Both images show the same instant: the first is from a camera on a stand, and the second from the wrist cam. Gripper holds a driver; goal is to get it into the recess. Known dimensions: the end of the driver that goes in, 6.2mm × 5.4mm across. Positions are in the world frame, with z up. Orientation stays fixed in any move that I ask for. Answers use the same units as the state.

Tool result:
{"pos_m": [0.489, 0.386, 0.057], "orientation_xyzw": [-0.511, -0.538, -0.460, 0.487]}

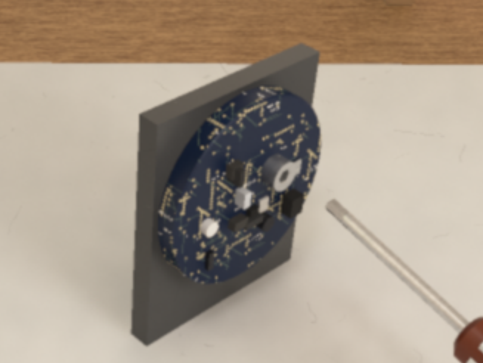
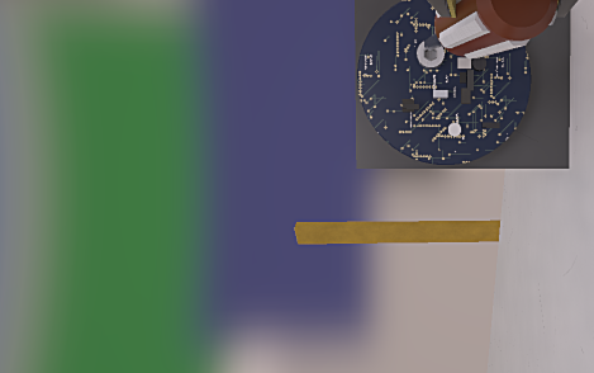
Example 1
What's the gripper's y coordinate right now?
0.386 m
